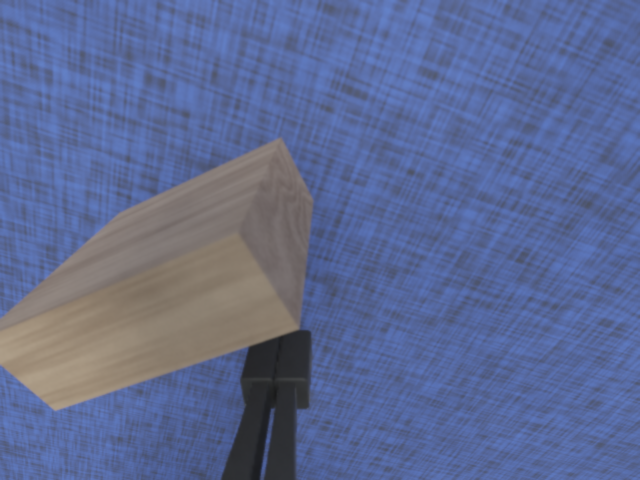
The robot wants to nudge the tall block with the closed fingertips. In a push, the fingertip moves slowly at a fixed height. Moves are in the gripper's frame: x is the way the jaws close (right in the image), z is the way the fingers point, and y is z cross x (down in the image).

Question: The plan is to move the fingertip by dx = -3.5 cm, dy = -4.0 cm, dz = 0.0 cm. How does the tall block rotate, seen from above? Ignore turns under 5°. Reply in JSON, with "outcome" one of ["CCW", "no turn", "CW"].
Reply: {"outcome": "CW"}

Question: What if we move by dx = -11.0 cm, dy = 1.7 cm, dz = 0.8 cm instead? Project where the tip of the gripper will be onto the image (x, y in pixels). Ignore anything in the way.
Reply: (19, 359)

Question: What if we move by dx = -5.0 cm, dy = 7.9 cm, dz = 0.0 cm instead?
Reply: (188, 470)

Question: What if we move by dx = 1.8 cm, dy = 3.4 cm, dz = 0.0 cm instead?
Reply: (335, 407)

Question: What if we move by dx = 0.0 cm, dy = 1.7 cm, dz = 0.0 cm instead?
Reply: (286, 376)
